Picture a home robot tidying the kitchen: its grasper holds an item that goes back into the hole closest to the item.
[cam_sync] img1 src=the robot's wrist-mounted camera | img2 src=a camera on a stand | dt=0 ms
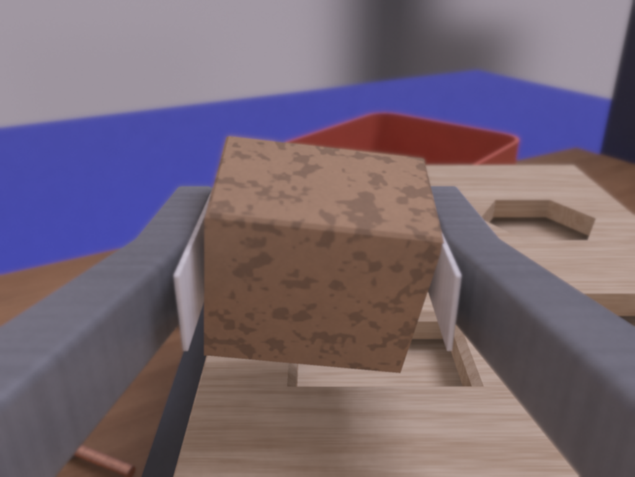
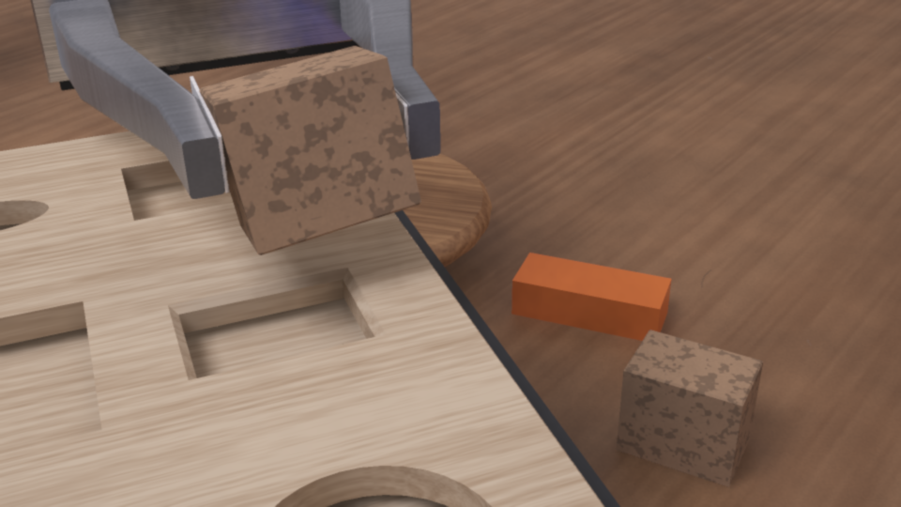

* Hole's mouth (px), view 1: [379, 345]
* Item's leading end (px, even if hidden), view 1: [304, 318]
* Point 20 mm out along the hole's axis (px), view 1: [383, 267]
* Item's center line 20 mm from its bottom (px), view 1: [317, 240]
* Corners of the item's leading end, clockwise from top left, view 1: [224, 271], [387, 287], [396, 372], [207, 355]
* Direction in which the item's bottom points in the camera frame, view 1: [-0.12, 0.77, 0.63]
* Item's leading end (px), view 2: [329, 216]
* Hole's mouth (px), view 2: [274, 319]
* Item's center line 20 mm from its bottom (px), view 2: [305, 128]
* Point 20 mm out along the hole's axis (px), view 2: [264, 237]
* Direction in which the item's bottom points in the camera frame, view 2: [0.21, 0.91, 0.35]
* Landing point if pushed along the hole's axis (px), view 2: [334, 275]
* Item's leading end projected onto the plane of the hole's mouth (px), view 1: [305, 379]

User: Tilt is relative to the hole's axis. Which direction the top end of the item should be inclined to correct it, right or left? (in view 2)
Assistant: It should be inclined to the right.

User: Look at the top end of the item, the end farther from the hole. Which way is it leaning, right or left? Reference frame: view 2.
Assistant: Left

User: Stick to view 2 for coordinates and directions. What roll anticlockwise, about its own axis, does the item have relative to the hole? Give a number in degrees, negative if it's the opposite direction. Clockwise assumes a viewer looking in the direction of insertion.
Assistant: 0

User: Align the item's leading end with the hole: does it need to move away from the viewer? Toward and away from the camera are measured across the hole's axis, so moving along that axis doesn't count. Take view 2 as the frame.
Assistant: No

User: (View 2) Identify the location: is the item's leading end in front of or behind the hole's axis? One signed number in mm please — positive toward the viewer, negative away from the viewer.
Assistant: -14.8

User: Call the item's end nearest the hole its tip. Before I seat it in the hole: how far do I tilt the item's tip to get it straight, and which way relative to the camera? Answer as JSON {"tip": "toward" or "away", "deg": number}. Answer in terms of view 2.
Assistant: {"tip": "away", "deg": 12}

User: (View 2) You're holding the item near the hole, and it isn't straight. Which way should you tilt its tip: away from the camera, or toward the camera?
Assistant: away

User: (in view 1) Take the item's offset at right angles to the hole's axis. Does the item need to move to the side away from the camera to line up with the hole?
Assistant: Yes

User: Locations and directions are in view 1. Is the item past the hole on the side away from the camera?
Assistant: No
